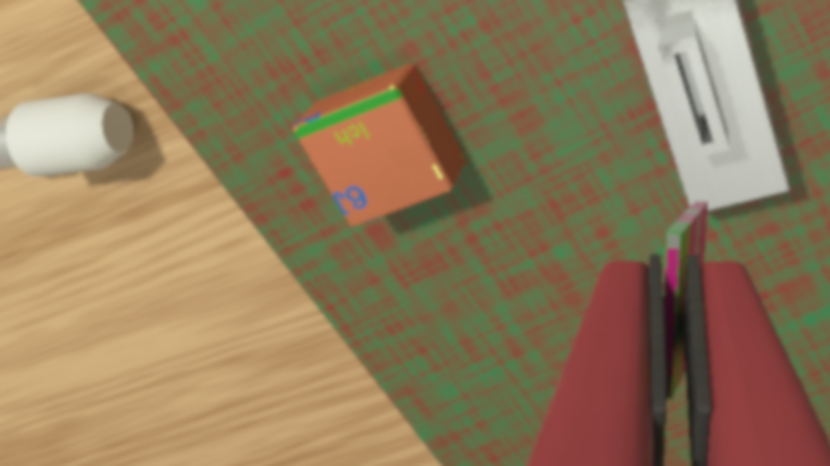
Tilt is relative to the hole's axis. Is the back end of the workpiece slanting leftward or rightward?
It slants leftward.
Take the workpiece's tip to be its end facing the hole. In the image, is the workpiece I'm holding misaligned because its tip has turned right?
Yes
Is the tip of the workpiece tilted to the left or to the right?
The tip is tilted to the right.
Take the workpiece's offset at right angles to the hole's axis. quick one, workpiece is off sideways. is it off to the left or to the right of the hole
to the right
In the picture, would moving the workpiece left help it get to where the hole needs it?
Yes
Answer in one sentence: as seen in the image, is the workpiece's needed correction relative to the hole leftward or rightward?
Its needed correction is leftward.
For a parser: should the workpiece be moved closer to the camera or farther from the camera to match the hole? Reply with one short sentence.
It should be moved farther from the camera.
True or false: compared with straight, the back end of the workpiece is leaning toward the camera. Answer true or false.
true
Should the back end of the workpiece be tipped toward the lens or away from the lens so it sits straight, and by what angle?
Away from the lens, 20°
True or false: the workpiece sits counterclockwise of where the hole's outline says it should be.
False.
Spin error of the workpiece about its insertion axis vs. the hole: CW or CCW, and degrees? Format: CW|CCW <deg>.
CW 18
